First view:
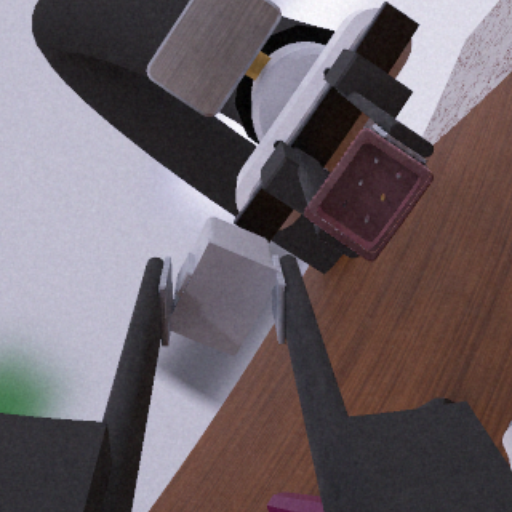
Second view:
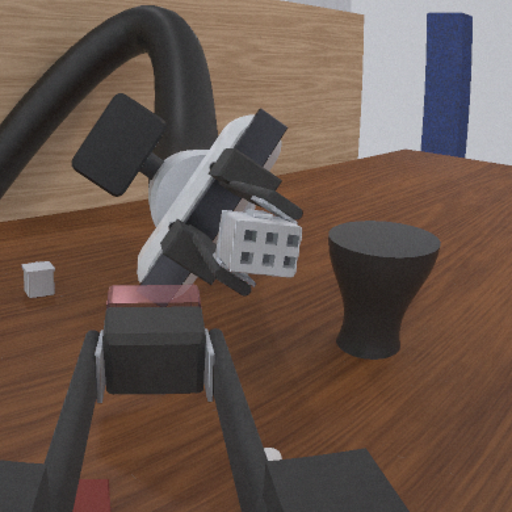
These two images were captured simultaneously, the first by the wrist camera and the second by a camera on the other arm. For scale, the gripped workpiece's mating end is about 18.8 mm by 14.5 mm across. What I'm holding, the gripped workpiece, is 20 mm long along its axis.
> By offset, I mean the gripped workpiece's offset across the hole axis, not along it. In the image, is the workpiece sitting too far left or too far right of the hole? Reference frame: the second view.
Right

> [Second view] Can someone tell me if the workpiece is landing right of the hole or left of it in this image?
It's landing right of it.

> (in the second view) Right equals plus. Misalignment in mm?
33.1 mm

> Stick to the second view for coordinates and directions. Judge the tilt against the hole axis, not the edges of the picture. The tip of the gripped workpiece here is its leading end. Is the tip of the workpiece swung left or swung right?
It's swung right.

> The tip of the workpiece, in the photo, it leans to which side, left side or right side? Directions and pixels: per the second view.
right

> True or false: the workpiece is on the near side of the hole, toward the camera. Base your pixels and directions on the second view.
True

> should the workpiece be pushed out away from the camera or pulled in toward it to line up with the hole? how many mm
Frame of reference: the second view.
pushed out away from the camera, 10.7 mm

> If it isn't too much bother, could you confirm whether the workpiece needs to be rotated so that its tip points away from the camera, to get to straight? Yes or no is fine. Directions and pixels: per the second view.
Yes

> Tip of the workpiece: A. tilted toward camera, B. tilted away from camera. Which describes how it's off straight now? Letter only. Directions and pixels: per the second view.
A

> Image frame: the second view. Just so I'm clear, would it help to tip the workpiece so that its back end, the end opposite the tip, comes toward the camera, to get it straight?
Yes
